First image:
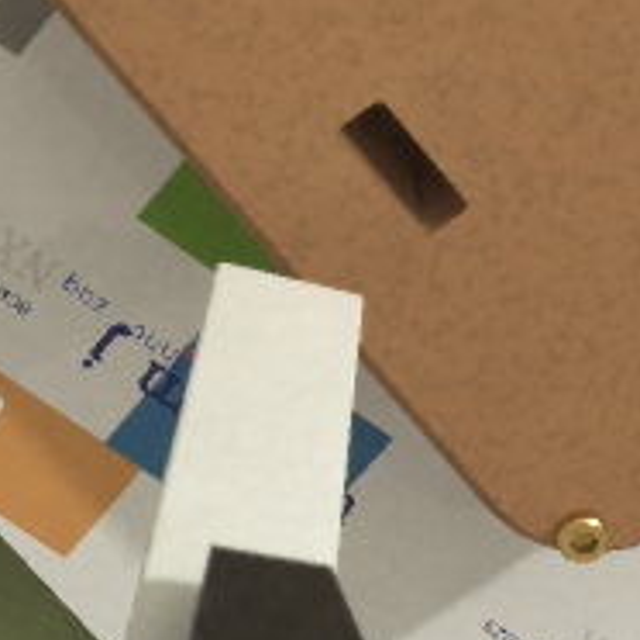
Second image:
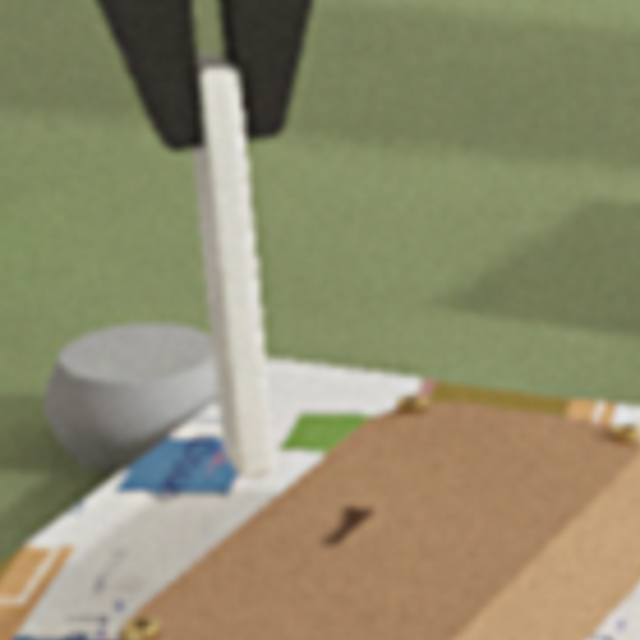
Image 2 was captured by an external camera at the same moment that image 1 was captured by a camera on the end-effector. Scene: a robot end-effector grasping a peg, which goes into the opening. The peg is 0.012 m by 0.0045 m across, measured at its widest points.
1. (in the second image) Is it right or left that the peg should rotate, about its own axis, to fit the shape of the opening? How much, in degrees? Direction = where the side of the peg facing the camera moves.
40° left
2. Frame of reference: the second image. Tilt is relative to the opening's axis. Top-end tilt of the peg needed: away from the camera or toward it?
The top end needs tilting 5° toward the camera.
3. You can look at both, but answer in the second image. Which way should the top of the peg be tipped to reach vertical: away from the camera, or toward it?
toward
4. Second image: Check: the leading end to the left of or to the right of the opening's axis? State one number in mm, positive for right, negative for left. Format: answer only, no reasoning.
-11.0
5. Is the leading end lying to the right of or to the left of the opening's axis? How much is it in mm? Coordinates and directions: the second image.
11.0 mm left
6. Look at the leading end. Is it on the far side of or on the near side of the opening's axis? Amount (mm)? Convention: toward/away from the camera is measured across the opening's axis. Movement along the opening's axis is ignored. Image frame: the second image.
5.8 mm to the far side
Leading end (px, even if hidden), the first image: (285, 300)
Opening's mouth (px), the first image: (402, 169)
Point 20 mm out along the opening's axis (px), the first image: (418, 296)
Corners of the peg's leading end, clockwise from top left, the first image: (223, 265), (356, 297), (346, 335), (214, 303)
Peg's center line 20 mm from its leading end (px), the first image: (260, 440)
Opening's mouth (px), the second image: (339, 526)
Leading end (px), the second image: (249, 464)
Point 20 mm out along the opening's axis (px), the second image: (328, 379)
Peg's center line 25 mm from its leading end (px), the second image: (230, 272)
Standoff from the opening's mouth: 7.0 mm
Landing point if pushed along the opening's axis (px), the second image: (253, 514)
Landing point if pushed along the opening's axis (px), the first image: (284, 256)
